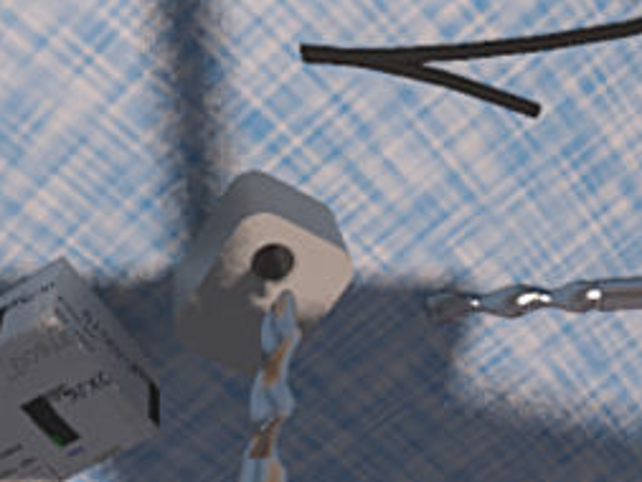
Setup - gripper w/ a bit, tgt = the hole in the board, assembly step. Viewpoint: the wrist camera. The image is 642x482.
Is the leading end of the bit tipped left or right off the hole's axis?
Right
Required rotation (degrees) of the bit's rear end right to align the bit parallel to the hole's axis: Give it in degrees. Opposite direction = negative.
10
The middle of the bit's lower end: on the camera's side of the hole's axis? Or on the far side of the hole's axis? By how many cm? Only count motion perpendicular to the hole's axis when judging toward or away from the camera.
Camera's side, 0.29 cm
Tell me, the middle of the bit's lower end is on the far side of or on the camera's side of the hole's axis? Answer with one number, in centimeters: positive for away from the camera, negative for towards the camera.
-0.29
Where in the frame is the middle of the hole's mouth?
(273, 264)
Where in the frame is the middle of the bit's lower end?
(285, 306)
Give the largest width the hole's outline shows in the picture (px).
43 px
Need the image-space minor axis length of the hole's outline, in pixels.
37 px
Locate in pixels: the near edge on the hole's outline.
(269, 246)
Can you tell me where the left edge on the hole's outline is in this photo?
(252, 269)
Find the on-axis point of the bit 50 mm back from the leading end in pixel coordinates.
(265, 458)
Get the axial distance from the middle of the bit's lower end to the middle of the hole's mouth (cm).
2.38 cm
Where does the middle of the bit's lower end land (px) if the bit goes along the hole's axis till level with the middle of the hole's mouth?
(274, 253)
